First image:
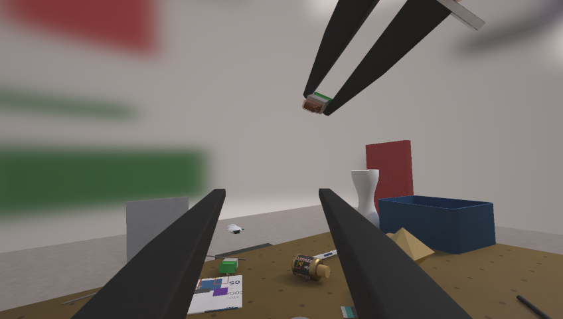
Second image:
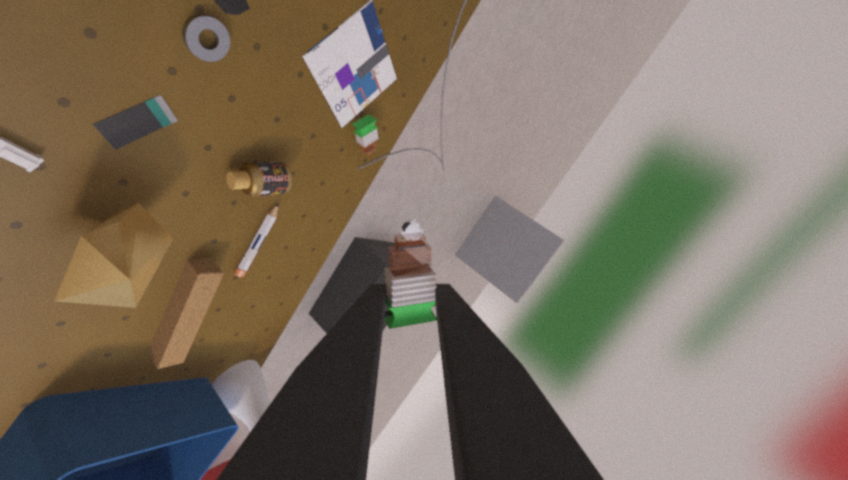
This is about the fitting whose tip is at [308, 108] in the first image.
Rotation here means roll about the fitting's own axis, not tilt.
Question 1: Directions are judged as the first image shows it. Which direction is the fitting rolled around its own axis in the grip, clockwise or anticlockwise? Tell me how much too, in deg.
Anticlockwise, 16°

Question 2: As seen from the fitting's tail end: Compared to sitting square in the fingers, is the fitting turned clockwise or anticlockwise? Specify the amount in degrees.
Clockwise, 16°
